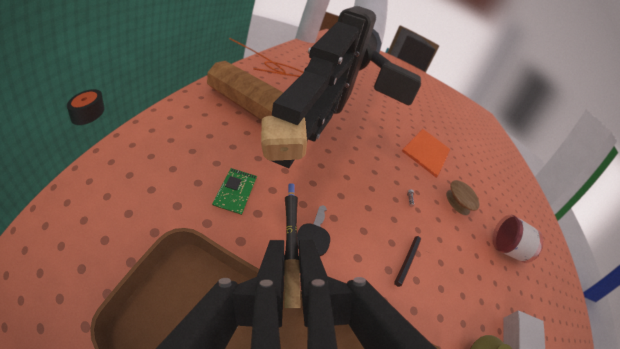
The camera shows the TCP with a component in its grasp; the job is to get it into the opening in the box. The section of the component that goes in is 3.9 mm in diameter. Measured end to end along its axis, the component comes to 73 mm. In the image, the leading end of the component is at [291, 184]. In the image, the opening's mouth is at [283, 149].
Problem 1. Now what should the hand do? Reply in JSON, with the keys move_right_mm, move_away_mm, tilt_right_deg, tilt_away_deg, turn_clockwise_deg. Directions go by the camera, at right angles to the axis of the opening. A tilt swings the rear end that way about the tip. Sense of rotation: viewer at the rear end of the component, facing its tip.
{"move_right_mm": -3.2, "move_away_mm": -32.9, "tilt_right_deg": 3, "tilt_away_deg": 6, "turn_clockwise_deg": 0}
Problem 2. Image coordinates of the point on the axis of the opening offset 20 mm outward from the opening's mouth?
[285, 186]
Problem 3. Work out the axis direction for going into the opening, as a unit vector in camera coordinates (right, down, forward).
[-0.08, -0.91, 0.40]
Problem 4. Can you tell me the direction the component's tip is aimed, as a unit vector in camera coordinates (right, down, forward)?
[-0.04, -0.86, 0.51]
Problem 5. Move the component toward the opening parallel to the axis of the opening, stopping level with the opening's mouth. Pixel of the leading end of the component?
[290, 175]
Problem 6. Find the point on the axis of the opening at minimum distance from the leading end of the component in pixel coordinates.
[284, 160]
